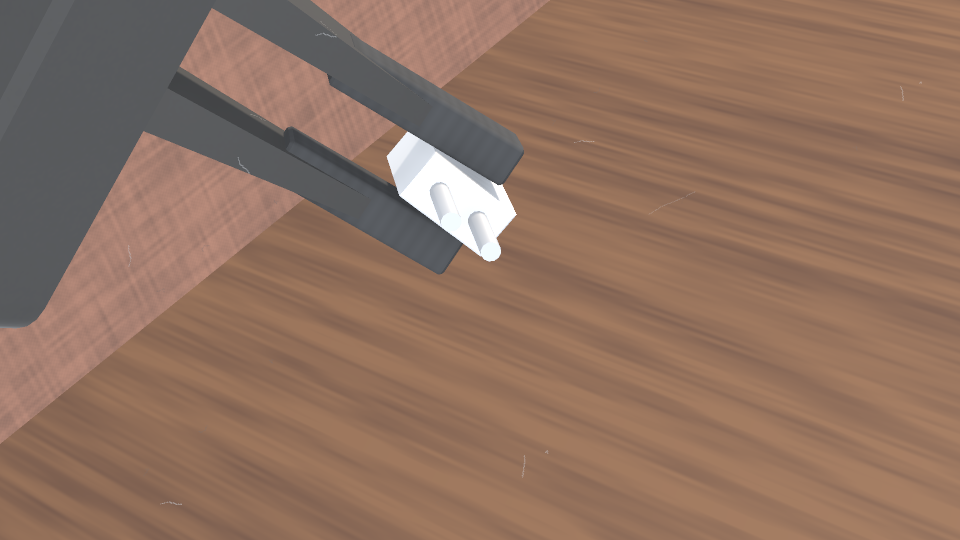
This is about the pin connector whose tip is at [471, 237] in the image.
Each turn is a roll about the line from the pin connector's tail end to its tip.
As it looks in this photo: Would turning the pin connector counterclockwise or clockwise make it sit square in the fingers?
Counterclockwise

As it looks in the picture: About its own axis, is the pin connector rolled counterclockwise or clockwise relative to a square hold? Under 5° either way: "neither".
Clockwise

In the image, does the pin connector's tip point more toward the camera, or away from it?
Toward

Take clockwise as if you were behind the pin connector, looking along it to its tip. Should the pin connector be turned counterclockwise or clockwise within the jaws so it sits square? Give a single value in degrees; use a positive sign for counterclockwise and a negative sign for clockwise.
-7

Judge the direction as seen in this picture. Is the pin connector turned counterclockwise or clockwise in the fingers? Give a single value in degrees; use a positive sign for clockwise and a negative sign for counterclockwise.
7
